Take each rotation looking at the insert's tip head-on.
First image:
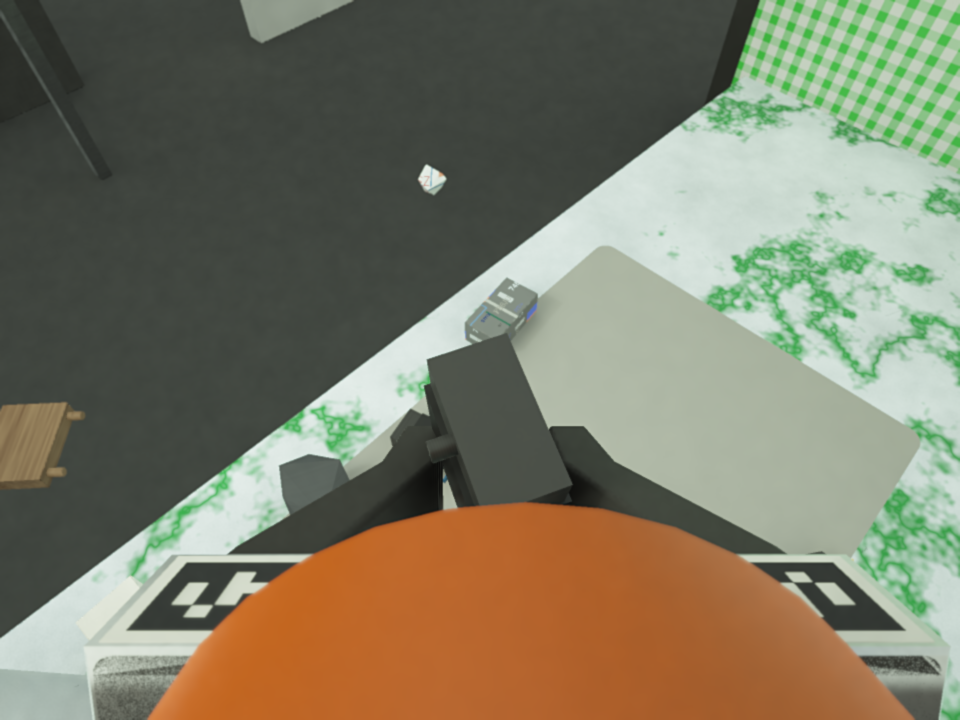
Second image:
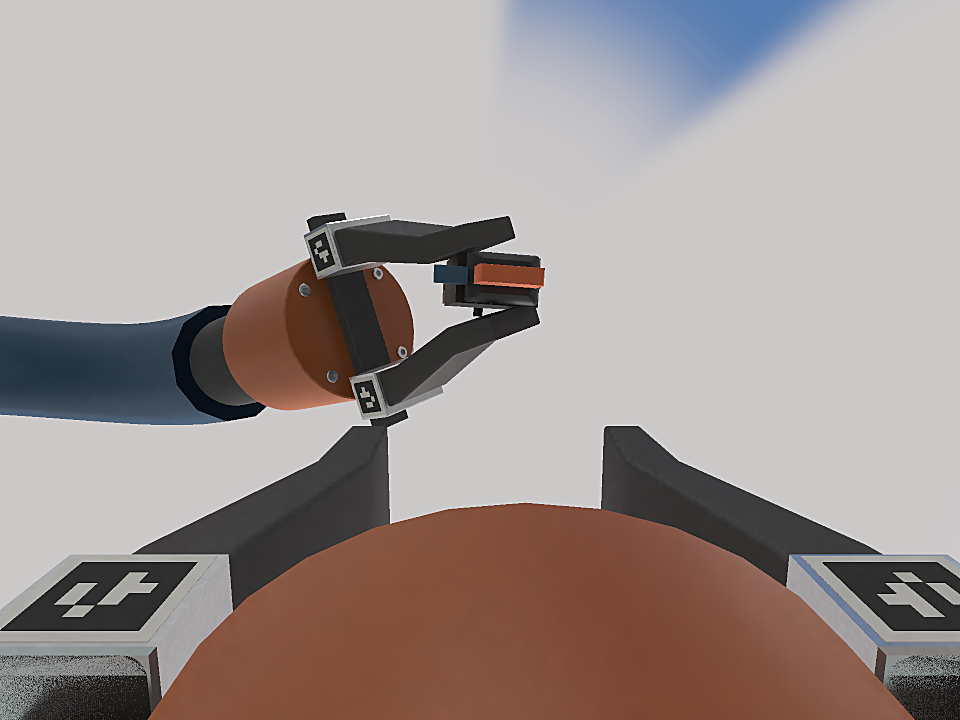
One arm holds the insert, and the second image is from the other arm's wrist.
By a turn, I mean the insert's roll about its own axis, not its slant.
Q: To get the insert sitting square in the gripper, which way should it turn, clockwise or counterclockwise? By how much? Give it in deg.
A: 20° counterclockwise
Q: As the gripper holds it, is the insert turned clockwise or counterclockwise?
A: Clockwise
